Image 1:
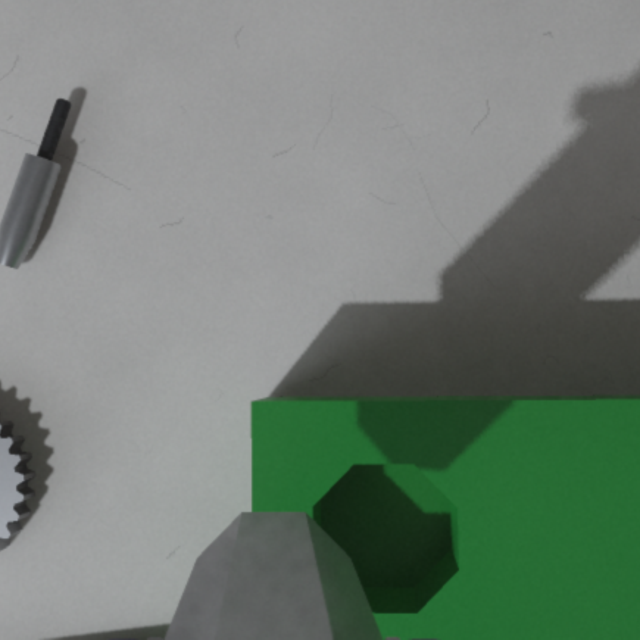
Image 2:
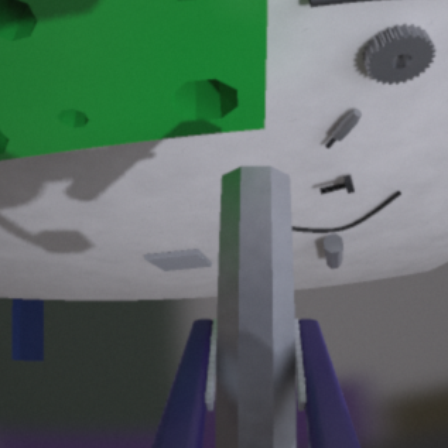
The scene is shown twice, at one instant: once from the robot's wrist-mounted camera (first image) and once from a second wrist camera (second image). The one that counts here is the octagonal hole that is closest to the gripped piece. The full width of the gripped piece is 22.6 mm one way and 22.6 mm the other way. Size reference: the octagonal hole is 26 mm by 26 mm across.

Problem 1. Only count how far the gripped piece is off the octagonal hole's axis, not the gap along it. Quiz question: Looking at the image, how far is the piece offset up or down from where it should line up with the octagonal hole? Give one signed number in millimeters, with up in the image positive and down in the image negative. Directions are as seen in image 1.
-2 mm
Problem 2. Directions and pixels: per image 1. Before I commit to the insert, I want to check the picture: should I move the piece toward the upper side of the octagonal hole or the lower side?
Move it toward the upper side in the picture.
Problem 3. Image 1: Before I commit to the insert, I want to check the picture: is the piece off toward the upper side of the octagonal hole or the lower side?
It's off toward the lower side in the picture.
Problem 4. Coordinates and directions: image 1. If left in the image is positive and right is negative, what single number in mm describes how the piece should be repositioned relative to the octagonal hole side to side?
-16 mm
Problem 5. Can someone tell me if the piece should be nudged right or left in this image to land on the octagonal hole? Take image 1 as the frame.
It should be nudged right.
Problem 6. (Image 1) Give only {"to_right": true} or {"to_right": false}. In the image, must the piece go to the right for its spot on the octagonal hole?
{"to_right": true}
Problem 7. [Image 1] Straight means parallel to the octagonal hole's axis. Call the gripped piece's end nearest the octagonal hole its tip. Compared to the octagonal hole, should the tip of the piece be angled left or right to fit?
Right.
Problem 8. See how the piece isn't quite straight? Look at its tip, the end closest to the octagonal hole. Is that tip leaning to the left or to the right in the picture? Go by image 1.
Left
